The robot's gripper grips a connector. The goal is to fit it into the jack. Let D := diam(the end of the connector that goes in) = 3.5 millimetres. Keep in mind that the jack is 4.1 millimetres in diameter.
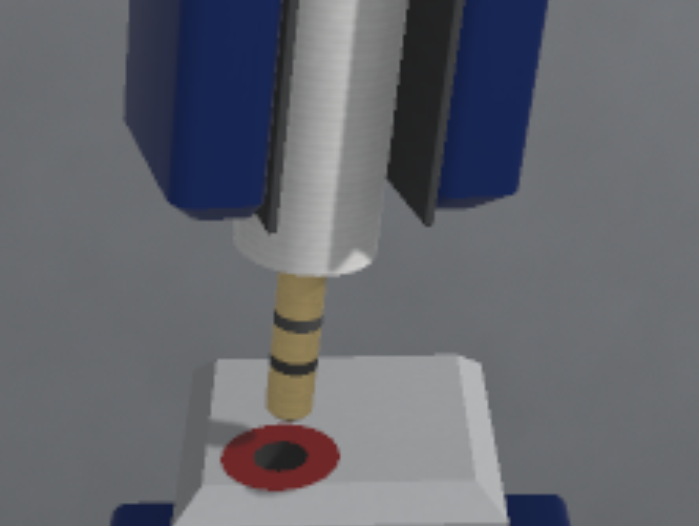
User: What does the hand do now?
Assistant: Tilt the connector's tail end 7° left, pivoting on its leading end. Move the connector 1 mm left and 2 mm to the near side. Then slide it straight in.
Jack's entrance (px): (280, 456)
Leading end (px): (288, 412)
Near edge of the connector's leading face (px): (288, 421)
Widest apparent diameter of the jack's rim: 55 px
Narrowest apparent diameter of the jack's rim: 30 px
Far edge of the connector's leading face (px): (287, 404)
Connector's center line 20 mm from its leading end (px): (313, 165)
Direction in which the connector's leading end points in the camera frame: [-0.11, 0.90, 0.41]
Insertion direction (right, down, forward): [0.00, 0.91, 0.42]
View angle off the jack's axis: 57°
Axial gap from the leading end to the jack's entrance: 3 mm
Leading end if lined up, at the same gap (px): (279, 425)
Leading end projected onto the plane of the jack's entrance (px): (289, 443)
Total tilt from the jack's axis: 7°
